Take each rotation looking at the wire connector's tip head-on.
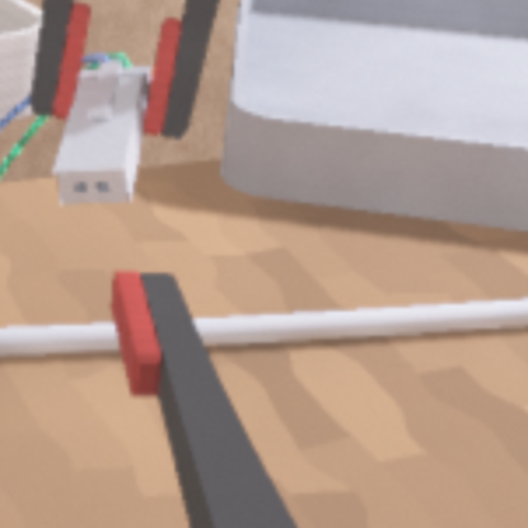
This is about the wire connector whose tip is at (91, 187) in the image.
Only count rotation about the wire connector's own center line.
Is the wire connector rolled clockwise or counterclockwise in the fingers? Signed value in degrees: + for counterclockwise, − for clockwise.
+17
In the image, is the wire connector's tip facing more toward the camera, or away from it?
Toward
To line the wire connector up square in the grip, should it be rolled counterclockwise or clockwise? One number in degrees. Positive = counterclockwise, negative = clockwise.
-17
